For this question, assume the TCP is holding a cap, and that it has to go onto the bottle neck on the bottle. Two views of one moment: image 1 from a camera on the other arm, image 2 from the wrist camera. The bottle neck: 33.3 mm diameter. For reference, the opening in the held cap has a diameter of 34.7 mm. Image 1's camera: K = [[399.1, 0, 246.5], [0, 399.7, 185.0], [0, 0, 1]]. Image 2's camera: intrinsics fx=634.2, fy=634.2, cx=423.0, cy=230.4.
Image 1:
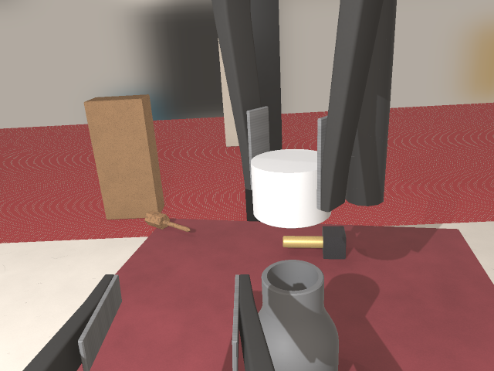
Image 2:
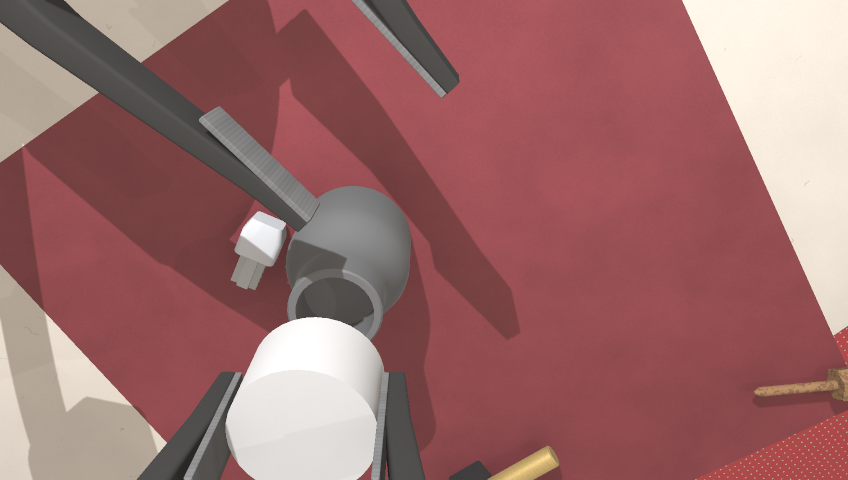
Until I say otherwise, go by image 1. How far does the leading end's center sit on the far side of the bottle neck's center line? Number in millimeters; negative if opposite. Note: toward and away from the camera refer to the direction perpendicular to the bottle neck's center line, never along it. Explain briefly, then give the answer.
Image 1: leading end at (291, 211), bottle neck at (292, 275)
Image 2: leading end at (318, 375), bottle neck at (334, 313)
Let g be the gap along the axis, d the offset away from image 1's camera, and s the offset to the right in image 1
s ≈ 0.2 mm
In image 1 it looks 31.4 mm out along the axis: 0.84 g + 0.55 d = 31.4
In image 2 it looks 0.3 mm across the axis (right is positive): 0.81 d - 0.59 s = 0.3
Solving: g = 37.0 mm, d = 0.5 mm
So: 0.5
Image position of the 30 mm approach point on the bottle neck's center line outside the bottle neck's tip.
(291, 224)
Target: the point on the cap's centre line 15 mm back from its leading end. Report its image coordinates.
(291, 183)
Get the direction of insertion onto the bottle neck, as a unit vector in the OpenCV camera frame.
[0.05, 0.94, 0.35]
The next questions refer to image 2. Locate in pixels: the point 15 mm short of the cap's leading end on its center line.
(310, 406)
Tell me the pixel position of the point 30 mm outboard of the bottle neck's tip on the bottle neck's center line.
(321, 360)
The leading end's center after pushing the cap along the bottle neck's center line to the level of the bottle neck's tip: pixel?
(335, 314)
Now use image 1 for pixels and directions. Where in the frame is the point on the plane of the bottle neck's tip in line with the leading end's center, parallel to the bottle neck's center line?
(292, 274)
